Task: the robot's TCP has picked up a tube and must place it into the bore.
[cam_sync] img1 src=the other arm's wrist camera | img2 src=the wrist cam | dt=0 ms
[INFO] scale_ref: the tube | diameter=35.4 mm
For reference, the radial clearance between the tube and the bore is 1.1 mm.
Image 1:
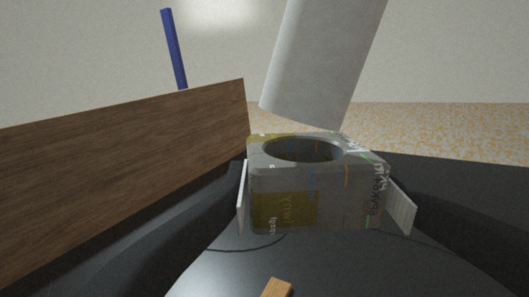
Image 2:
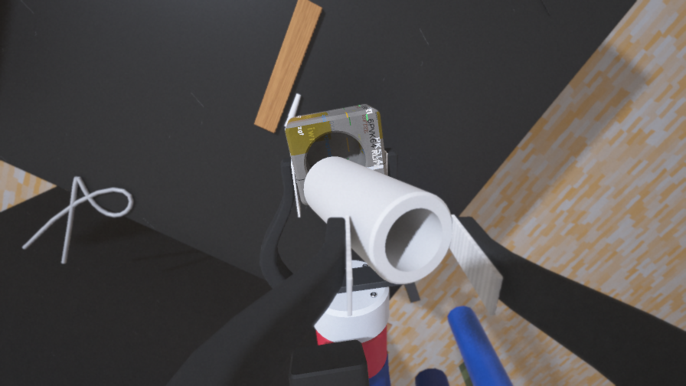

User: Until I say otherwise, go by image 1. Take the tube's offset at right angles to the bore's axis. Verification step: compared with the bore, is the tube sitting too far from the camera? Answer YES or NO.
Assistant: NO
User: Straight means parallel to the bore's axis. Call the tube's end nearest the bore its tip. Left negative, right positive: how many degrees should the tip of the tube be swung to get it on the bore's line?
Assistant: 15.7°
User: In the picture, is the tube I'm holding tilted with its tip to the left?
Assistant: Yes
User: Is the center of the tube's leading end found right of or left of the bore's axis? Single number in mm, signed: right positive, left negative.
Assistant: -2.8
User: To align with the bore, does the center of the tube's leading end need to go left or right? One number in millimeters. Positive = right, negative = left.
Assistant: 2.8
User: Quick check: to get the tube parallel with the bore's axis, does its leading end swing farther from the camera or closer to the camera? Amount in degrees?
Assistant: farther, 6.5°
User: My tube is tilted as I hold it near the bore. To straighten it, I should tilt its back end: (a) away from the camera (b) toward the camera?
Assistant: b
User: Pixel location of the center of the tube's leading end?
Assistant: (298, 117)
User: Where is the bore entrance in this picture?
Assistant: (303, 147)
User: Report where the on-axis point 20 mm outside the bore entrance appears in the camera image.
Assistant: (305, 105)
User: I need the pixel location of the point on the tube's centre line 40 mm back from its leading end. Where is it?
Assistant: (331, 17)
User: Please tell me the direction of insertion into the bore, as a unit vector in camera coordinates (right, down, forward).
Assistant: [0.01, 0.95, 0.33]
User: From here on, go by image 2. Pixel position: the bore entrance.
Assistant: (336, 162)
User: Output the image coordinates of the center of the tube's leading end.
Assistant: (333, 186)
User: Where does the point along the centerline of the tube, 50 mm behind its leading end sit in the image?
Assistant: (373, 213)
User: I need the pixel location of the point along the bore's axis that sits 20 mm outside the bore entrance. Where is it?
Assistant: (339, 172)
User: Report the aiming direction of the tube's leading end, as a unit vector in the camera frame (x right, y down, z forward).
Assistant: [-0.38, -0.25, 0.89]
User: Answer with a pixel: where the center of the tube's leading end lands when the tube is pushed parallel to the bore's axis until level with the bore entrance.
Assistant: (330, 177)
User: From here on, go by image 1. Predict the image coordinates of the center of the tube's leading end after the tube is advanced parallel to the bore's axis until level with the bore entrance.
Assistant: (296, 153)
